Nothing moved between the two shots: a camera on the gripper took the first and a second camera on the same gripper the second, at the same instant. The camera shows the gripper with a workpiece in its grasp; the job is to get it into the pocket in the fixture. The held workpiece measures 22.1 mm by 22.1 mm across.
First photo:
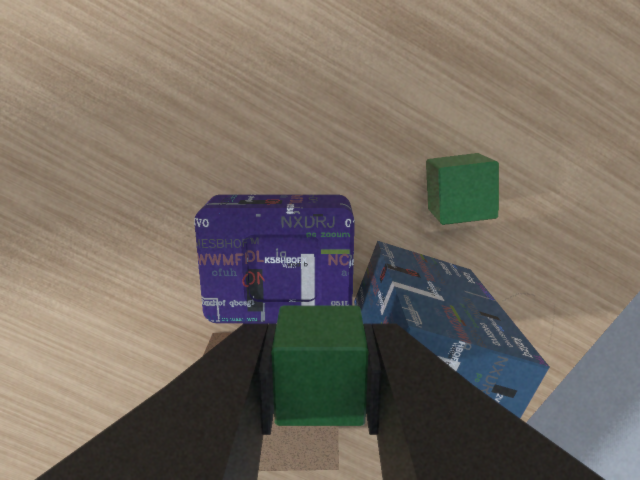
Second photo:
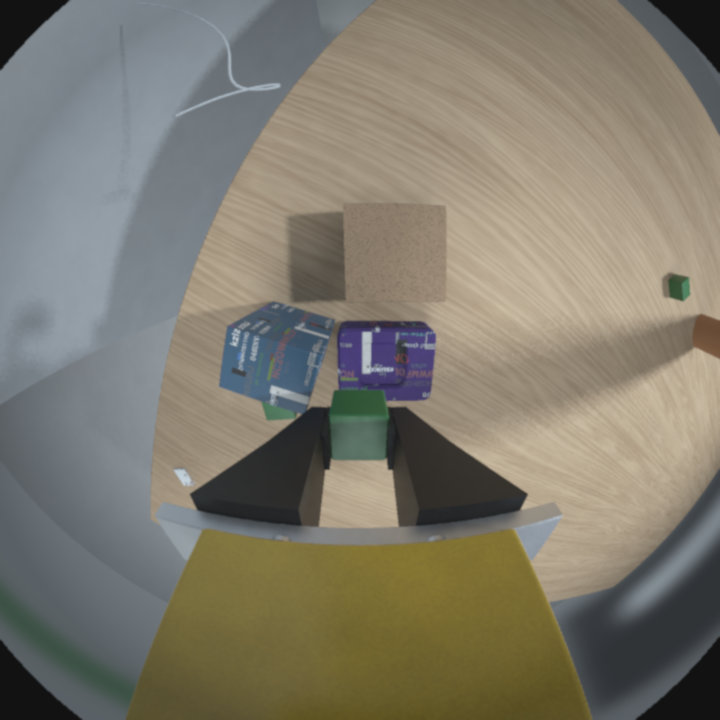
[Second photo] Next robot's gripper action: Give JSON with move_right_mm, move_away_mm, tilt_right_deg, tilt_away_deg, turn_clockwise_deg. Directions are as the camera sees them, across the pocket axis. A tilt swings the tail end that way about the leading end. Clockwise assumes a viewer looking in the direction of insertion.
{"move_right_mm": 14.7, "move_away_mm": 0.2, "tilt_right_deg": 0, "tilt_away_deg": 0, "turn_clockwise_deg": 0}

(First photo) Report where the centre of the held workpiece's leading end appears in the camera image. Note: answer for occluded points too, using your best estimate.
(320, 340)

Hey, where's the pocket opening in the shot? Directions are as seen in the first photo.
(282, 272)

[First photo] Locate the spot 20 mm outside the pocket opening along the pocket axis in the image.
(277, 294)

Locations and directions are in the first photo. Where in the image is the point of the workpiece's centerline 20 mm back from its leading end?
(320, 385)

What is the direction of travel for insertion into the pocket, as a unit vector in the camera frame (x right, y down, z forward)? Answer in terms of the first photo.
[0.00, -0.33, 0.95]

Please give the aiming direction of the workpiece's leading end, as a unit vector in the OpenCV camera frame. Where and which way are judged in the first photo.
[0.00, -0.33, 0.95]

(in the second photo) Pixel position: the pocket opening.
(382, 366)

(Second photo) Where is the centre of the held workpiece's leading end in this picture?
(358, 411)

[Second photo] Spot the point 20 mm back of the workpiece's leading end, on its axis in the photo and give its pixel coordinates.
(358, 437)

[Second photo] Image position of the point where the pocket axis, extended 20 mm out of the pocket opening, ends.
(385, 379)

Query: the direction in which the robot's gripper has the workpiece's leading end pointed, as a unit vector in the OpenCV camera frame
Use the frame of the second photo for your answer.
[0.00, -0.33, 0.95]

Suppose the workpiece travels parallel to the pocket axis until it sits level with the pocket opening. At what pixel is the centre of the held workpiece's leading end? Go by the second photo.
(358, 368)

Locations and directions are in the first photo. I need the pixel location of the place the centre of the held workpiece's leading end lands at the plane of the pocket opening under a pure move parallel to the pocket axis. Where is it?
(320, 268)
